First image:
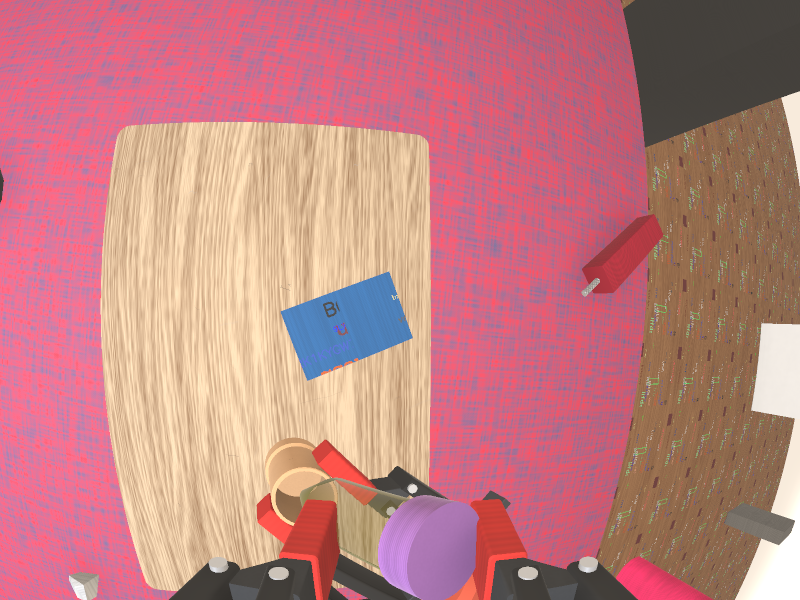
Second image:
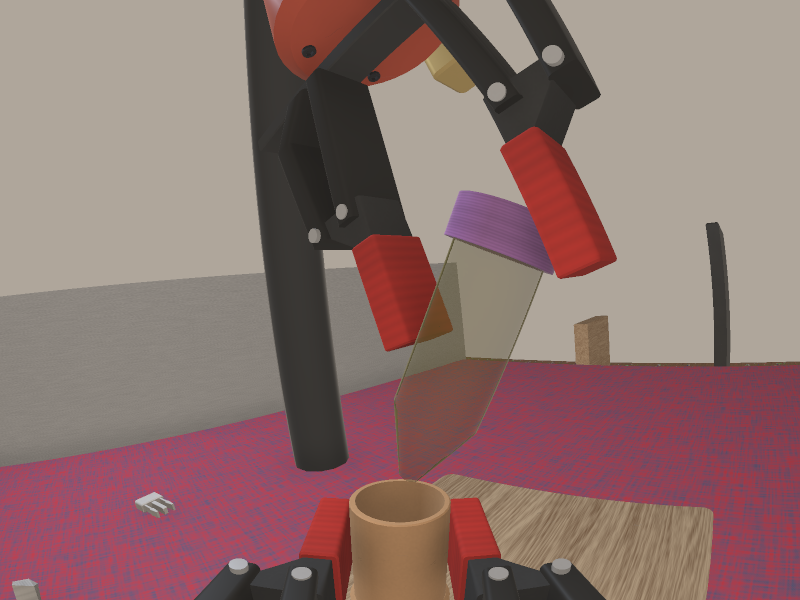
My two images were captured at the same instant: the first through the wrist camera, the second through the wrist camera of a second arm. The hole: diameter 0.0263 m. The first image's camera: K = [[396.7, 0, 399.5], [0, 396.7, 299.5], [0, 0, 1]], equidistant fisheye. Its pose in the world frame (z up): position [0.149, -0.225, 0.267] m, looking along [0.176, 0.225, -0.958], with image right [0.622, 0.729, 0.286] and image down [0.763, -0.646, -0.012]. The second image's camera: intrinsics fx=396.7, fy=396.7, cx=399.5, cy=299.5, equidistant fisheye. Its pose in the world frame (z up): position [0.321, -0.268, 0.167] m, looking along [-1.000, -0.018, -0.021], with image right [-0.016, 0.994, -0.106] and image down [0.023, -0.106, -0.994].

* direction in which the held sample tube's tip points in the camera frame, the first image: [-0.65, 0.18, 0.74]
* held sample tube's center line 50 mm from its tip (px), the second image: [473, 320]
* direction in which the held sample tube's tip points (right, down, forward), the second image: [-0.33, 0.93, 0.16]
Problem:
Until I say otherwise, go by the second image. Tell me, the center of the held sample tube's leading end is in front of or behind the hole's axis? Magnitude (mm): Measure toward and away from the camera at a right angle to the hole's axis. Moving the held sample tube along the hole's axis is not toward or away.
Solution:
behind, 3 mm
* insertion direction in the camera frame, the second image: [0.00, 1.00, 0.00]
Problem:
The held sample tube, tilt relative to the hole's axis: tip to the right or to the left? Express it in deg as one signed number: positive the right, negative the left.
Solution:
-19
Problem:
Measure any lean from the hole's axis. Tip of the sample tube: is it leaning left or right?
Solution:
Left.
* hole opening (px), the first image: [305, 498]
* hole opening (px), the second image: [399, 499]
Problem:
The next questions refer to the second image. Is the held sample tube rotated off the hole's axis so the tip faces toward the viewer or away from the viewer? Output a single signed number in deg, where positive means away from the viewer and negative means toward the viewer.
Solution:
10
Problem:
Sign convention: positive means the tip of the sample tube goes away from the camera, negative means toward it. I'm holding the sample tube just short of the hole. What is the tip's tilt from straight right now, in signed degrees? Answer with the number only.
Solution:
10
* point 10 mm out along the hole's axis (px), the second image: [399, 469]
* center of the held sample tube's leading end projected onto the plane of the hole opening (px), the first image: [304, 490]
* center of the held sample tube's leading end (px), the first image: [306, 495]
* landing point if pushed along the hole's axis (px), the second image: [408, 494]
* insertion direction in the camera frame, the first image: [-0.34, 0.10, 0.93]
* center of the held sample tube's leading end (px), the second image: [408, 475]
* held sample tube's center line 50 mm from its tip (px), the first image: [379, 528]
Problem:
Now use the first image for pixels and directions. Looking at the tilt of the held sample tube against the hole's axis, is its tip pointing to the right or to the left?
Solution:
left
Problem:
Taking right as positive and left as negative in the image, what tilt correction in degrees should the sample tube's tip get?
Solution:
22°
